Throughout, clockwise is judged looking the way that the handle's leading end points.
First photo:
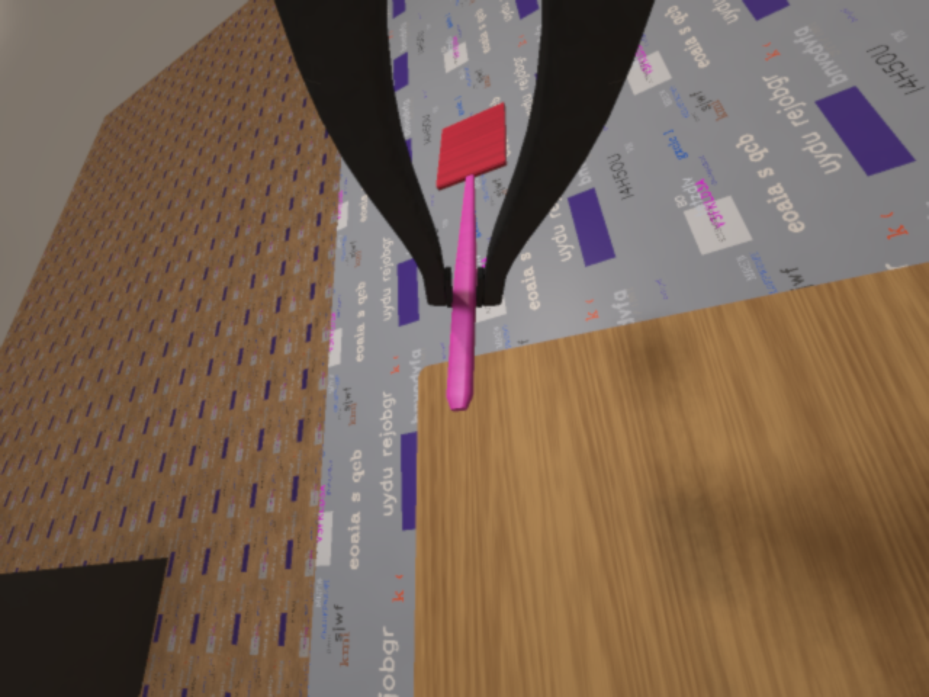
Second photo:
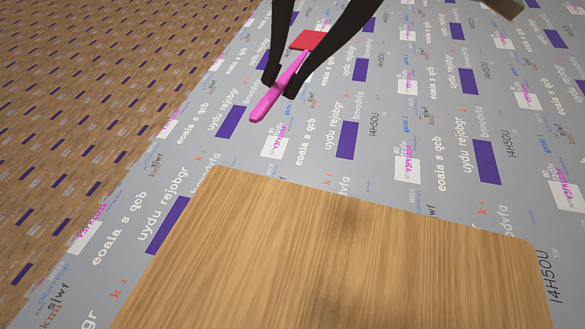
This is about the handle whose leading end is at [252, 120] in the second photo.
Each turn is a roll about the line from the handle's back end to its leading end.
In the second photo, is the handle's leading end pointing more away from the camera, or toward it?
Toward

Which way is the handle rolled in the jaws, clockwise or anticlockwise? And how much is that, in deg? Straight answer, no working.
25 degrees clockwise

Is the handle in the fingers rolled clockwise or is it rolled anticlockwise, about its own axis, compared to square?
Clockwise
